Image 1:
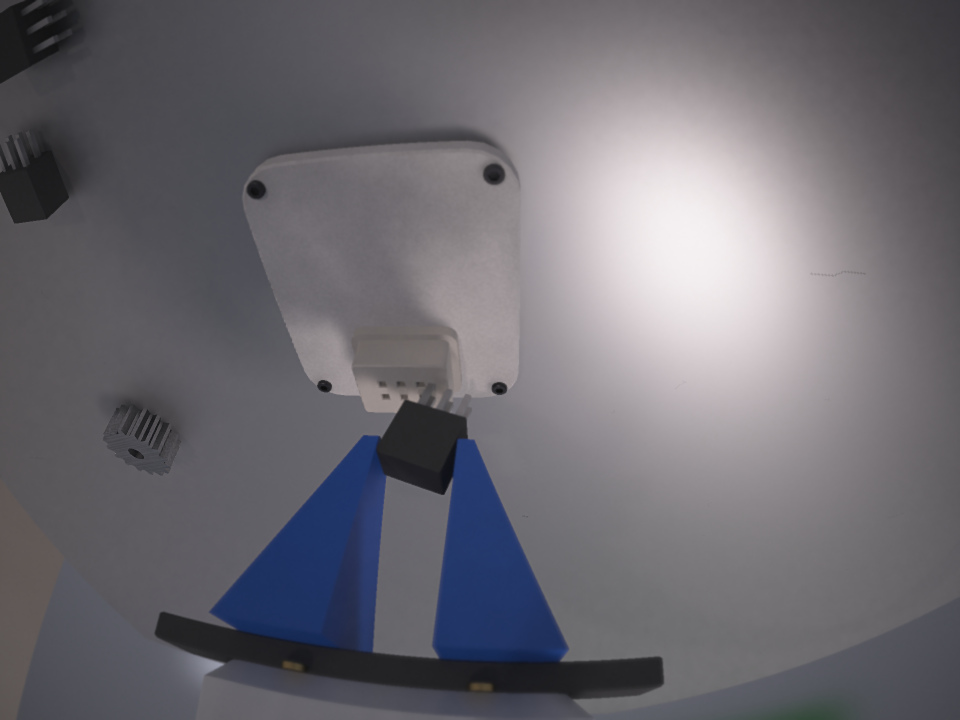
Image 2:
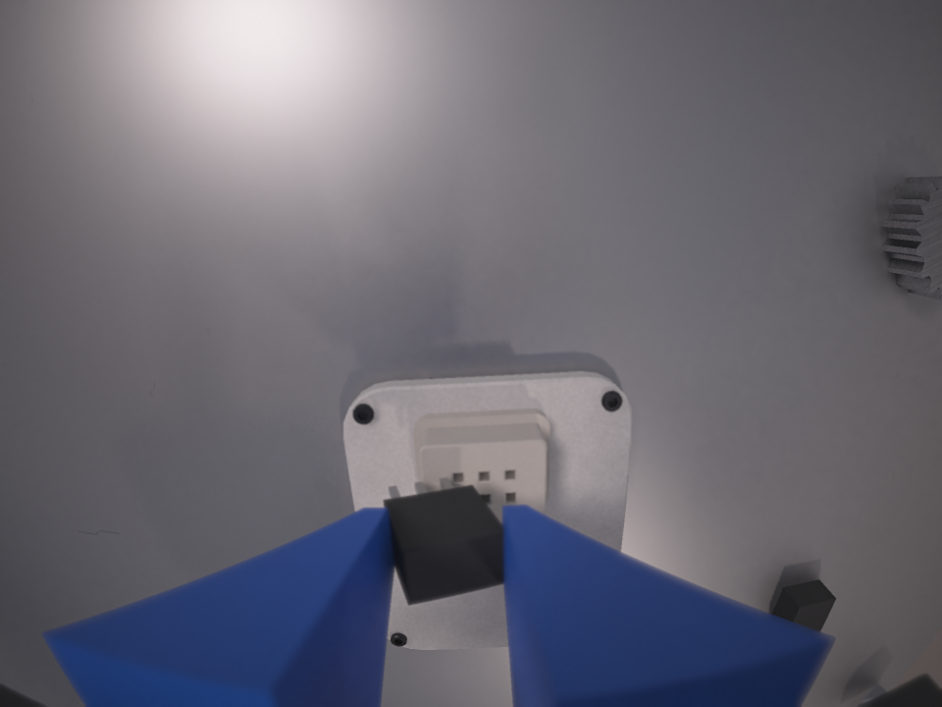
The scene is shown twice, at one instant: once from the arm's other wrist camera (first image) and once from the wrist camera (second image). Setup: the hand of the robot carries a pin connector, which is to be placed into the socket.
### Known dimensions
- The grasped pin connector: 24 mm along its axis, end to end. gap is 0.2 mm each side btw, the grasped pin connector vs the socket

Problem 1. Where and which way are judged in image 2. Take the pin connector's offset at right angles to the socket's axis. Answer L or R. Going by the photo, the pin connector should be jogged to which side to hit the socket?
R
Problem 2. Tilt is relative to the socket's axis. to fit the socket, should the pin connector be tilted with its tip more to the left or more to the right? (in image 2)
right
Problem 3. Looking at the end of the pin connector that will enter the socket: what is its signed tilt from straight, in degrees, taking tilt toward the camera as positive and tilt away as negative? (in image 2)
-1.5°
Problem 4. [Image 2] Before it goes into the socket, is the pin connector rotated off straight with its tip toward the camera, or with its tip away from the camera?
It's rotated with its tip away from the camera.
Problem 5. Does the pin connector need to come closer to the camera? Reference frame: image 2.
Yes.
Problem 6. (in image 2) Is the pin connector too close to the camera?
No.
